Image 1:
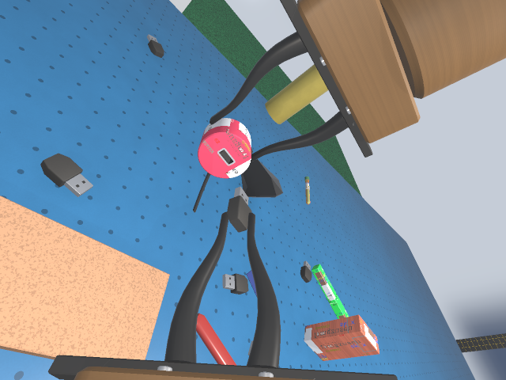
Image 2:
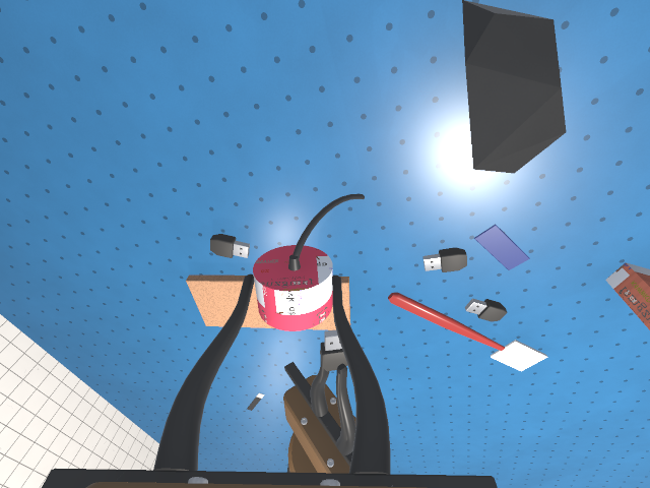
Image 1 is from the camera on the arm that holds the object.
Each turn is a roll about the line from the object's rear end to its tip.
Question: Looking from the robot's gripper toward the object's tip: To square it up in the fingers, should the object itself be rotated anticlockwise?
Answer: No
